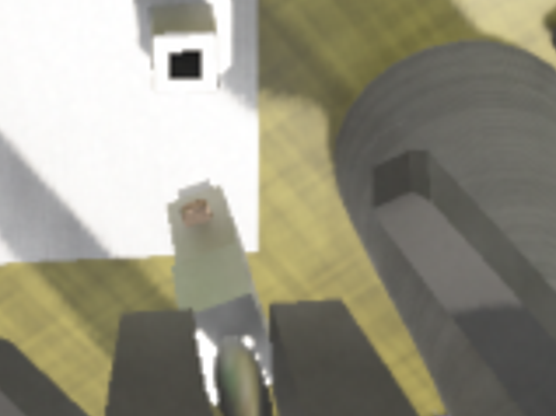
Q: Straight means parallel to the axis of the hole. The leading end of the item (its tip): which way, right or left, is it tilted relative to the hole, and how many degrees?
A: Left, 2°
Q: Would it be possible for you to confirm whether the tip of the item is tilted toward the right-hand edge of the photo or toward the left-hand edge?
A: It is tilted toward the left-hand edge.
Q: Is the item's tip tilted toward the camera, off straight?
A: No.
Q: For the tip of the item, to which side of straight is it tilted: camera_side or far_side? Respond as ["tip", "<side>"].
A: ["tip", "far_side"]
